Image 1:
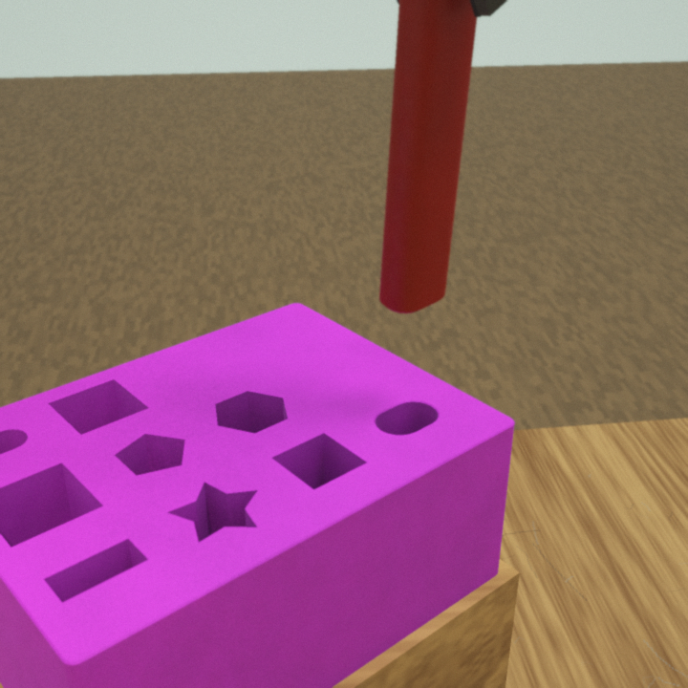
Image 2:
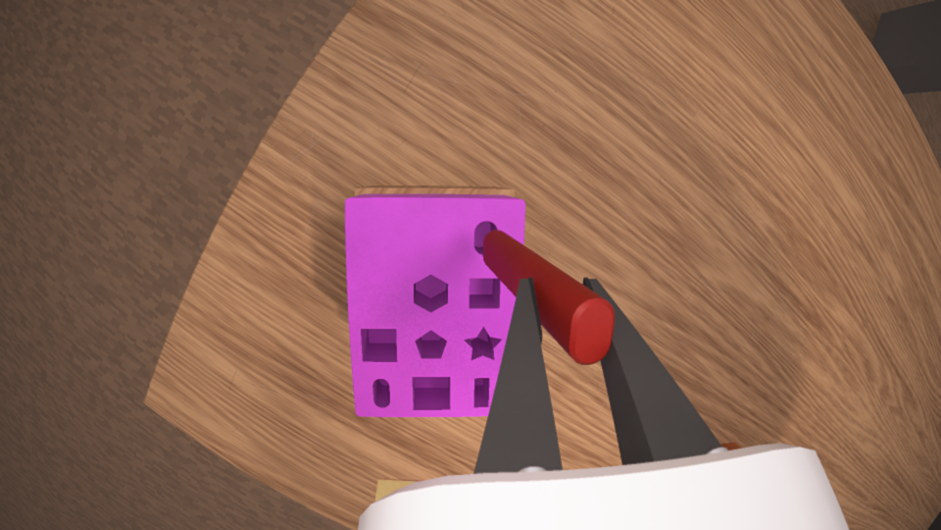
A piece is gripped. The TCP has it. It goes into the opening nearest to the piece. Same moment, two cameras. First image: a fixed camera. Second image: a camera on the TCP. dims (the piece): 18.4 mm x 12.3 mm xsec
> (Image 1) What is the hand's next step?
Tilt the piece's rear end 2 degrees to the left and 6 degrees away from the viewer, pivoting on its leading end. Then slide it straight in.
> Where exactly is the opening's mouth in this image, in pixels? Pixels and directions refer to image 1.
(406, 417)
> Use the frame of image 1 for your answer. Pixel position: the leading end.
(412, 298)
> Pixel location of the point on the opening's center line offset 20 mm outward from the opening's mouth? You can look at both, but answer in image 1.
(409, 352)
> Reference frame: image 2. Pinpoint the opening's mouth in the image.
(486, 238)
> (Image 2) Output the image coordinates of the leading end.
(495, 249)
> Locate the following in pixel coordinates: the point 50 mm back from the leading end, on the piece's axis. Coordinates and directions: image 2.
(529, 278)
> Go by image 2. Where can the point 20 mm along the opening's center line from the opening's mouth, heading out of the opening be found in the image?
(491, 244)
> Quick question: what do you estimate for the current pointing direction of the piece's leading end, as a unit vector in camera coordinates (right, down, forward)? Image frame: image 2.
[-0.19, -0.24, 0.95]
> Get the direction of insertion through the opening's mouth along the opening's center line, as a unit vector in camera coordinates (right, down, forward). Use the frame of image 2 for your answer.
[-0.09, -0.19, 0.98]
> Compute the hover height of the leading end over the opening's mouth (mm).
35.6 mm
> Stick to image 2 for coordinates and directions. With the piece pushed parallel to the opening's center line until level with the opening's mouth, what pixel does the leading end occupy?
(486, 238)
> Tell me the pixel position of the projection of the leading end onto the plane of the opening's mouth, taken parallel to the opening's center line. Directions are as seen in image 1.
(407, 417)
